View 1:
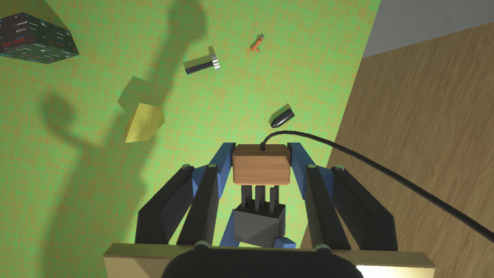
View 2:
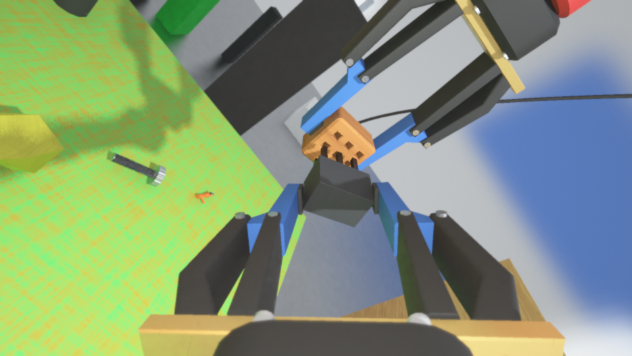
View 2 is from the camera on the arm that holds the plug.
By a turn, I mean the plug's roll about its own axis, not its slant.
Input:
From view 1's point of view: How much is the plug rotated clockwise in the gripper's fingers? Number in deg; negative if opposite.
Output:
-28.6

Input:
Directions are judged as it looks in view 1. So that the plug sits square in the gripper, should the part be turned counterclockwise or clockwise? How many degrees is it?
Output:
28.6° clockwise
